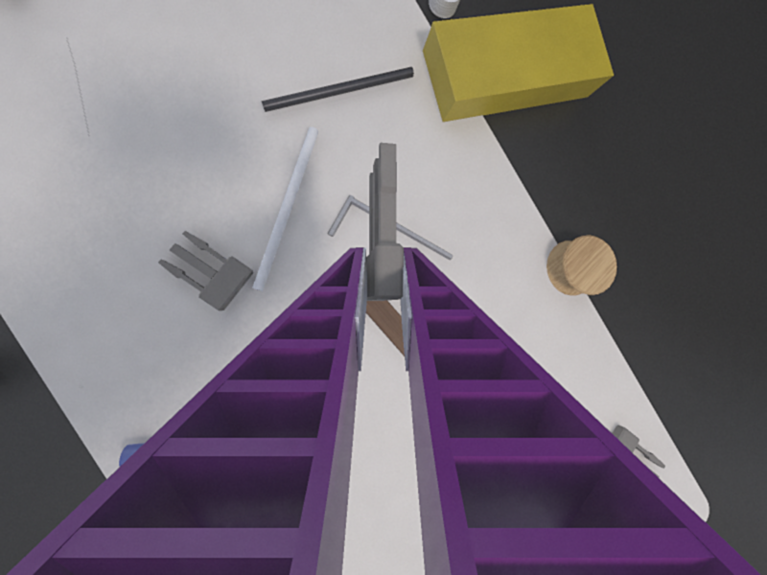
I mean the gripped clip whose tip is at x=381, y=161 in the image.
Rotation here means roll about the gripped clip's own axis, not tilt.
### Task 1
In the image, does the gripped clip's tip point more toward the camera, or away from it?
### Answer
Away
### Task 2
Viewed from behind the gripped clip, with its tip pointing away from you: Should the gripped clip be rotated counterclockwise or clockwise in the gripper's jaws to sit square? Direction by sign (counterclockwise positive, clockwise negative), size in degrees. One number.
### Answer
10
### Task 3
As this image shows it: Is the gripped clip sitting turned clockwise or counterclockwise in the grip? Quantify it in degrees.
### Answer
10° clockwise
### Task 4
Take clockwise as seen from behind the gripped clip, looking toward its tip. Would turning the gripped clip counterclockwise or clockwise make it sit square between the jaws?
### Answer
Counterclockwise
